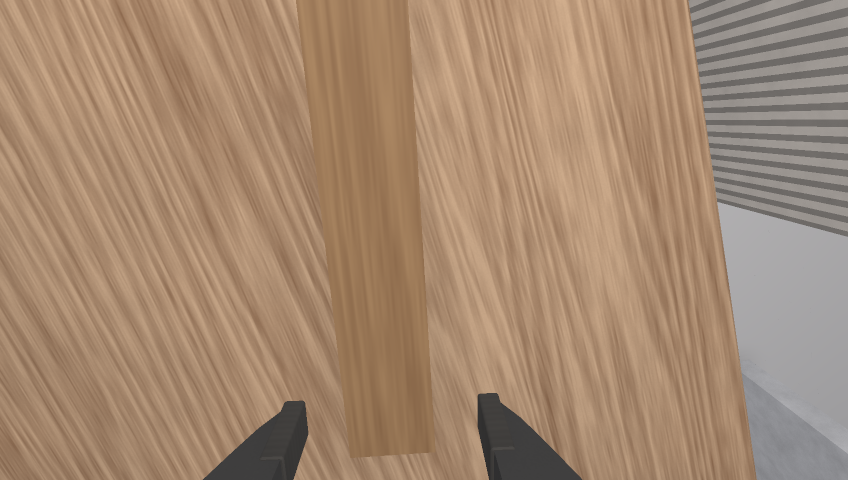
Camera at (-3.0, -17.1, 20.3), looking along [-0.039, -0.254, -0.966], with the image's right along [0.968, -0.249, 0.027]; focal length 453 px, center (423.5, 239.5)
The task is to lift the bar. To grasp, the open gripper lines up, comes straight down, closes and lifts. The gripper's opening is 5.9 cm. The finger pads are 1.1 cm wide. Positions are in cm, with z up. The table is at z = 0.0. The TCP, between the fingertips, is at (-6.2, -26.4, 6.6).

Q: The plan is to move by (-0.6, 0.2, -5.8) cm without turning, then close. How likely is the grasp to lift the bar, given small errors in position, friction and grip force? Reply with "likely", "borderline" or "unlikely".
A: likely

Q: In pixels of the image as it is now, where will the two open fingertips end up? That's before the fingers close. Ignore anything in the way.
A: (320, 338) and (446, 334)
